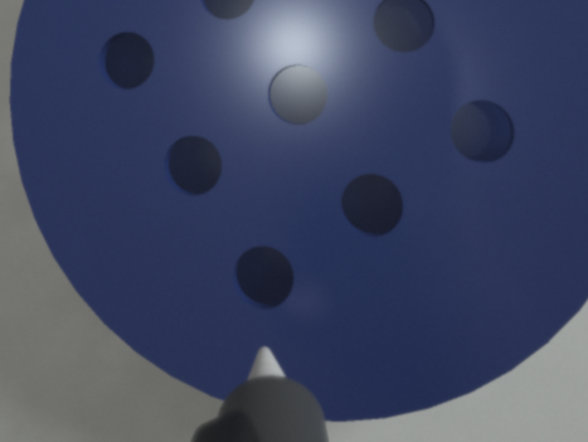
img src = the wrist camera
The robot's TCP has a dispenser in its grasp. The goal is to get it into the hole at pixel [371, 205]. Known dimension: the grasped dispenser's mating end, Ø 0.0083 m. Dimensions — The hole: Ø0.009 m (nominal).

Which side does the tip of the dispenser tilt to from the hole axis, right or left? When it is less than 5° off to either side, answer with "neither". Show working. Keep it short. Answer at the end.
Tip at (264, 353)
10 mm back along its center line: (267, 394)
If it were straight, that would be at (254, 378)
The difference has a component of 12.7 px right
At about 8.27 px/mm, that's 12.7 / 8.27 = 1.5 mm
Its back end leans asin(1.5 / 10) = 9° that way, so its tip points left
Answer: left
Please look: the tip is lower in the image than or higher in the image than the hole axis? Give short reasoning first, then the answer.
Tip at (264, 353), hole at (371, 205)
Gap along the axis ≈ 11.3 mm
Pushed straight in, it lands at (273, 329)
Its miss has a component of 127.8 px down in the image
Scale that way ≈ 7.1 px/mm
Offset = 127.8 / 7.1 = 18.0 mm
Answer: lower
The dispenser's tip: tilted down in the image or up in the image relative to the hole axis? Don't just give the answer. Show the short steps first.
Tip at (264, 353)
10 mm back along its center line: (267, 394)
If it were straight, that would be at (254, 378)
The difference has a component of 16.0 px down in the image
At about 8.79 px/mm, that's 16.0 / 8.79 = 1.8 mm
Its back end leans asin(1.8 / 10) = 10° that way, so its tip points up in the image
Answer: up
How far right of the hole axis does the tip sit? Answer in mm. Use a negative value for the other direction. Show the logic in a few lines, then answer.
Tip at (264, 353), hole at (371, 205)
Gap along the axis ≈ 11.3 mm
Pushed straight in, it lands at (273, 329)
Its miss has a component of 100.6 px left
Scale that way ≈ 6.88 px/mm
Offset = 100.6 / 6.88 = 14.6 mm
Answer: -14.6
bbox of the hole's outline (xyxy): [341, 173, 403, 236]
